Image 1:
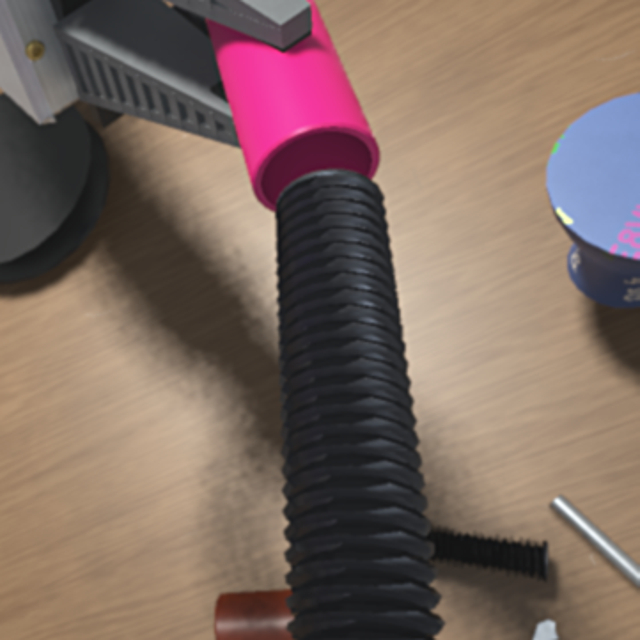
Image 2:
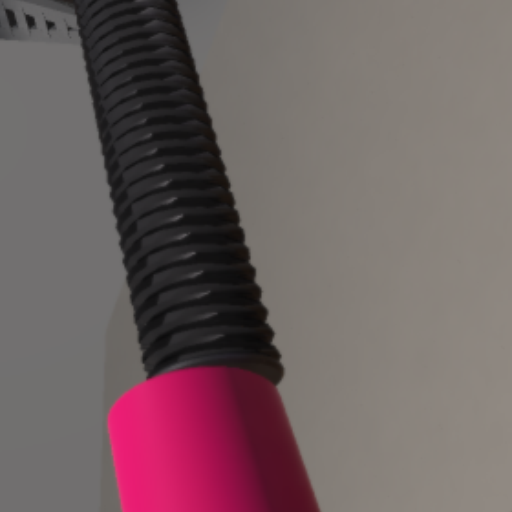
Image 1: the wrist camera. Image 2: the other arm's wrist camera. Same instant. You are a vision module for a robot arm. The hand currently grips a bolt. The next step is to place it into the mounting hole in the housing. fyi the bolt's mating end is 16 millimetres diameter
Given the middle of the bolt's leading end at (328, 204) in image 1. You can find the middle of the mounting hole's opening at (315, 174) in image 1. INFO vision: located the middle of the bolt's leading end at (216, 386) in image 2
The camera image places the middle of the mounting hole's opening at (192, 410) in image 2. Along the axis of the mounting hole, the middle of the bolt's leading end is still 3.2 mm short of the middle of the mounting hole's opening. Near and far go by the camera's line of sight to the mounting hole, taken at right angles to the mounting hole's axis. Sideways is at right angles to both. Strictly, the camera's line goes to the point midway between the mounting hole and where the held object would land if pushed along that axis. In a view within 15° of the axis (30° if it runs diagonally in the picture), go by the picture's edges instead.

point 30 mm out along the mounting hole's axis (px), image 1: (373, 337)
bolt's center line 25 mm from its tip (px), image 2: (171, 201)
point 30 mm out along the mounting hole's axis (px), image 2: (140, 208)
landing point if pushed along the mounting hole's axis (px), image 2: (224, 412)
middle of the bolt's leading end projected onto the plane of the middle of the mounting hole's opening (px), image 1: (322, 189)

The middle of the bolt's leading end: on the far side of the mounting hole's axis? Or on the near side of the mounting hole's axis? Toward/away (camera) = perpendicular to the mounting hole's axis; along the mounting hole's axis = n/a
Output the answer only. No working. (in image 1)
far side

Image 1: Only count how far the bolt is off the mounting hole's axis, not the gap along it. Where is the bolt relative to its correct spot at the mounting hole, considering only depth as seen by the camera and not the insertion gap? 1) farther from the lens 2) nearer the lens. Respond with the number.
1

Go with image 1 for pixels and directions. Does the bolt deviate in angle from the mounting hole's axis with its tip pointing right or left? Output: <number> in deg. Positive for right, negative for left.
10.1
